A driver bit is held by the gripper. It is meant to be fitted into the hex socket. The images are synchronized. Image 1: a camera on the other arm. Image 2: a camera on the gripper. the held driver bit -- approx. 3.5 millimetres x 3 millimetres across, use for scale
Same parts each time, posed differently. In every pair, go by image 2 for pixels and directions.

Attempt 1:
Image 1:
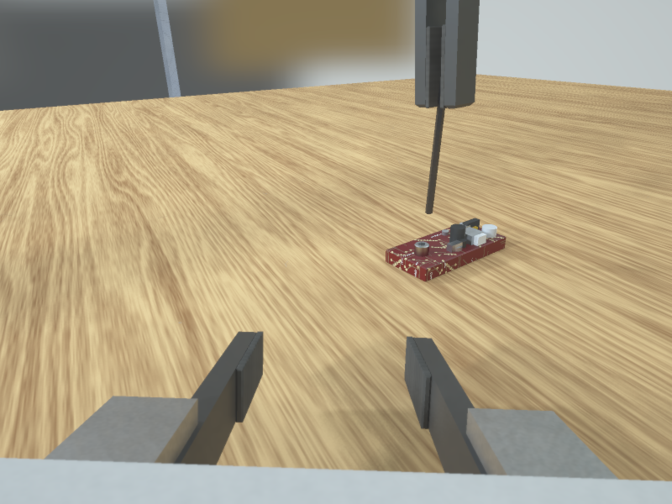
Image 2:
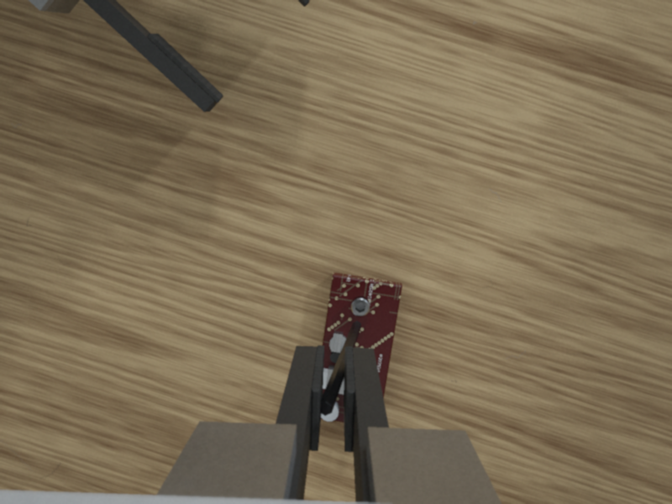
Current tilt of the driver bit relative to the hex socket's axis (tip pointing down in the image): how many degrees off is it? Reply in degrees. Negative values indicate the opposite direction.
0
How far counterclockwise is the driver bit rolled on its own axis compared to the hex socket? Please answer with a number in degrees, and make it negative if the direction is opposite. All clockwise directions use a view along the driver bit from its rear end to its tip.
7
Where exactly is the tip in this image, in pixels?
[357, 325]
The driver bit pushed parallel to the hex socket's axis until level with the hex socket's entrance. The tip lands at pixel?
[358, 315]
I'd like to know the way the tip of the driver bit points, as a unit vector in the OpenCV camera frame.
[0.13, -0.12, 0.98]

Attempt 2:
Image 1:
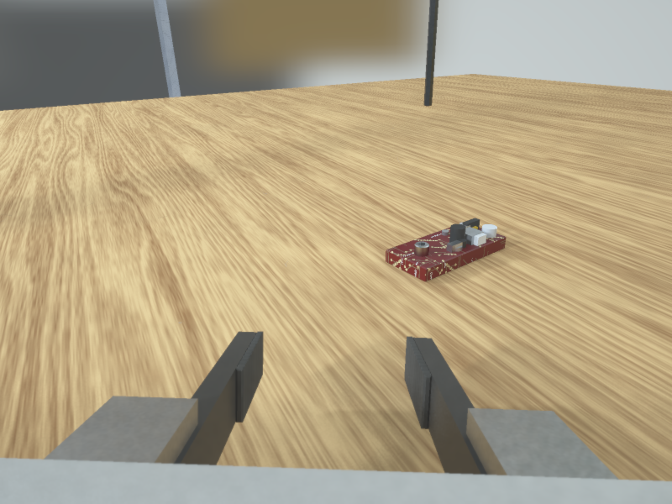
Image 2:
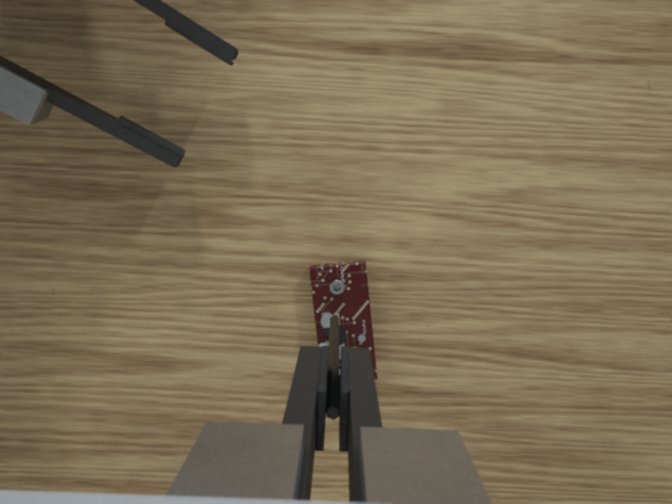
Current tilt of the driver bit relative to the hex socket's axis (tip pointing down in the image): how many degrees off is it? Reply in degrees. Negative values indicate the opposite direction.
-1
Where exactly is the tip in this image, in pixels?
[334, 319]
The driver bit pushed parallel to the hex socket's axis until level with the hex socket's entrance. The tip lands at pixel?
[335, 283]
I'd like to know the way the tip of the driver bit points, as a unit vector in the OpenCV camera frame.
[0.00, -0.15, 0.99]

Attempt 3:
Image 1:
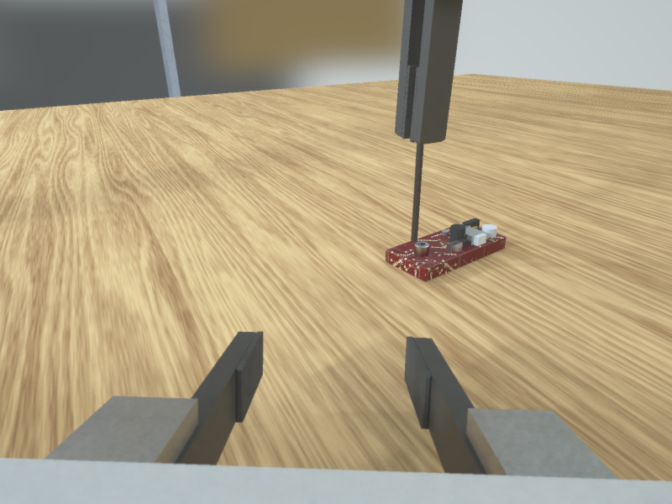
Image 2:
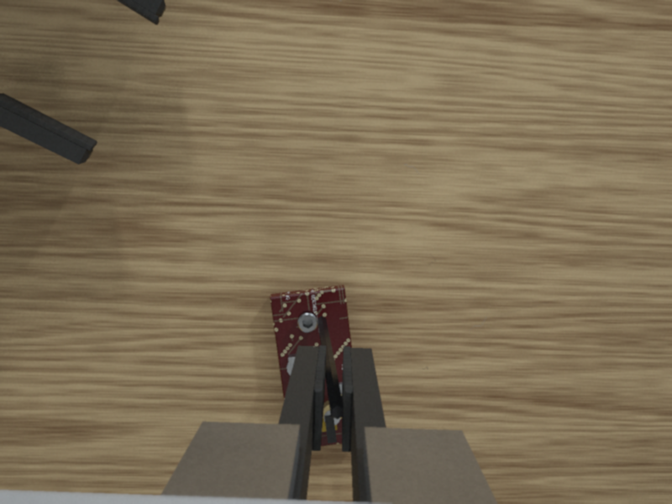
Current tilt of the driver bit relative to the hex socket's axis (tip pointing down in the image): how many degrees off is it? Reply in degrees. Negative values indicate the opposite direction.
-2
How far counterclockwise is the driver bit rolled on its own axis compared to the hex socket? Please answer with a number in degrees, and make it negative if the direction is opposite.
-6
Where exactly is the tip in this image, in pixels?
[321, 320]
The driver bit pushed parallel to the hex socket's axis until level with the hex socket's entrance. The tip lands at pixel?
[321, 320]
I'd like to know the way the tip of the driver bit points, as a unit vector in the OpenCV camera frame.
[-0.07, -0.15, 0.99]

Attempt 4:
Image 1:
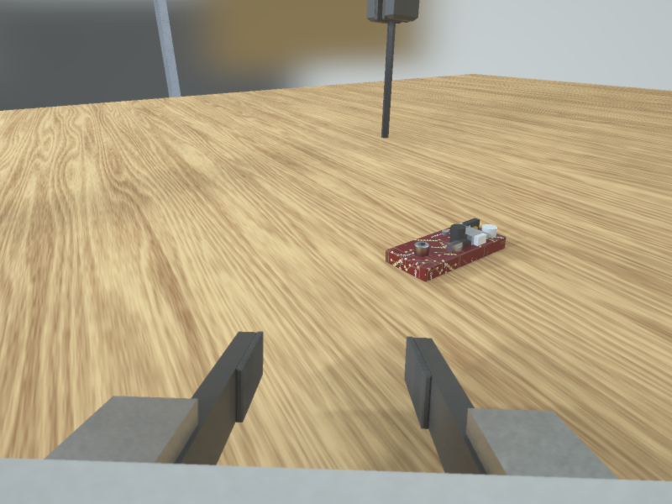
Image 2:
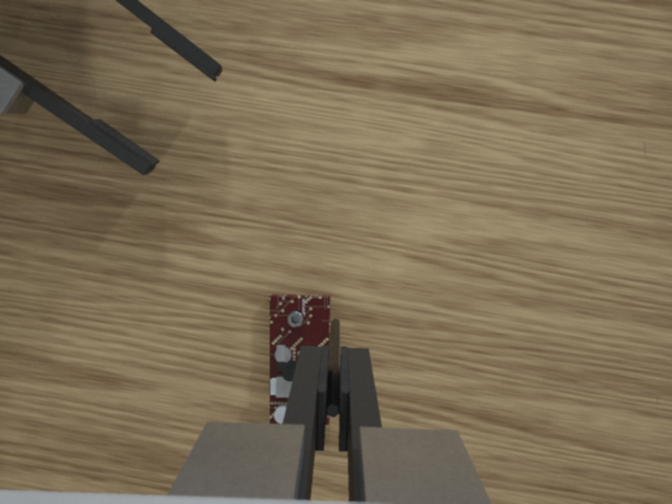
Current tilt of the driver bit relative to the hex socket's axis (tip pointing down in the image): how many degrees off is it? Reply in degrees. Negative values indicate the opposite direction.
-6
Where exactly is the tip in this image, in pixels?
[335, 322]
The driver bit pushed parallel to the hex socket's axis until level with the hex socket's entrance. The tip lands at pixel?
[342, 305]
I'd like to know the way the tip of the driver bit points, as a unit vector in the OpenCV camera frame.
[0.01, -0.13, 0.99]

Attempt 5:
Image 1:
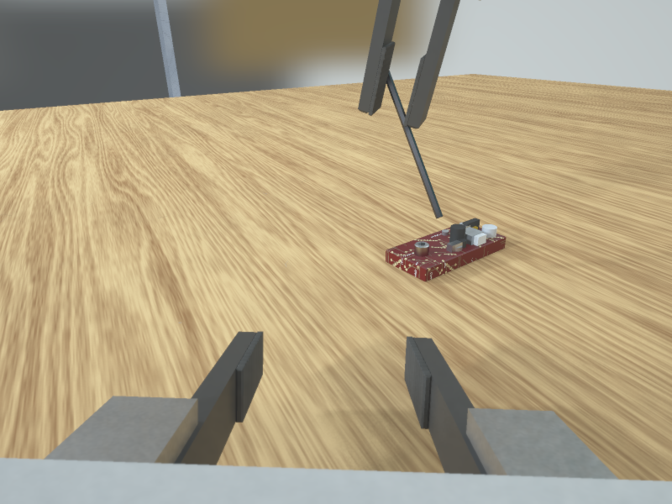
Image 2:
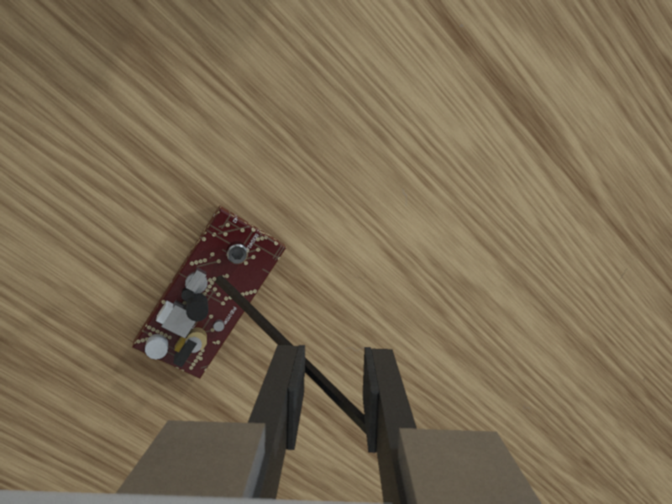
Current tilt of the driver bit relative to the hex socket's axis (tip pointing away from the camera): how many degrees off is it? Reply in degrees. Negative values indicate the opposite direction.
-20
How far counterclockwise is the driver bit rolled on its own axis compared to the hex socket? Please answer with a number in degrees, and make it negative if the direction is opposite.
14
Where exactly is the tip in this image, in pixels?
[219, 279]
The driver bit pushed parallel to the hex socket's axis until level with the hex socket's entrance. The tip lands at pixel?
[217, 267]
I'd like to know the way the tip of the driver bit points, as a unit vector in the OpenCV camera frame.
[-0.63, -0.46, 0.62]
